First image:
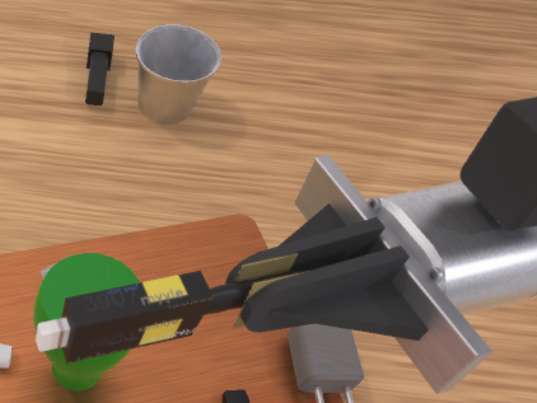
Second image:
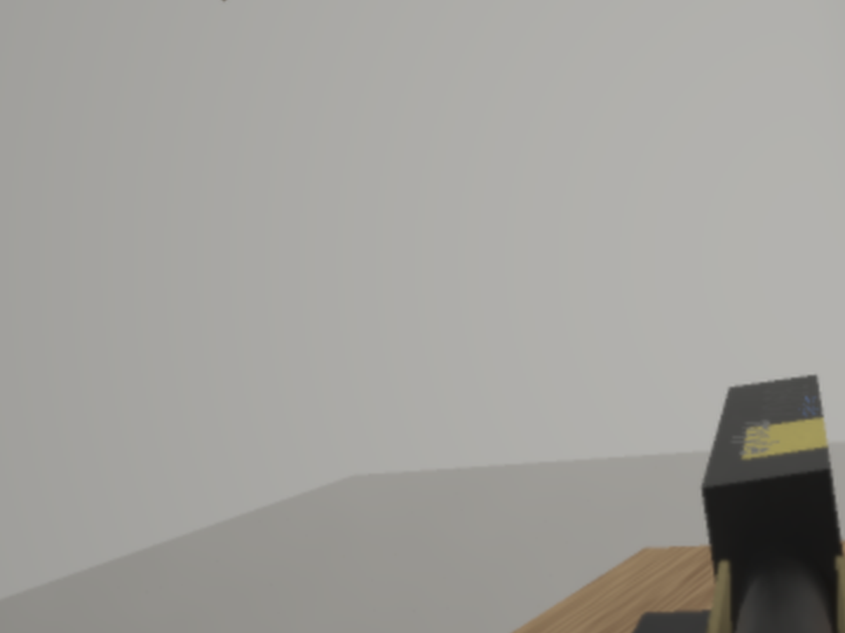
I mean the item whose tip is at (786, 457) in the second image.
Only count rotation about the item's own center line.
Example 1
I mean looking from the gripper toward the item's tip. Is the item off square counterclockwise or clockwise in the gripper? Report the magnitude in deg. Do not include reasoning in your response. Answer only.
7 degrees counterclockwise
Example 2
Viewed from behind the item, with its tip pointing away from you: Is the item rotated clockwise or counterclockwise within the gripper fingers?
counterclockwise
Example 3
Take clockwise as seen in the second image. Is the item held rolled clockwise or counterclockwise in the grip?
counterclockwise
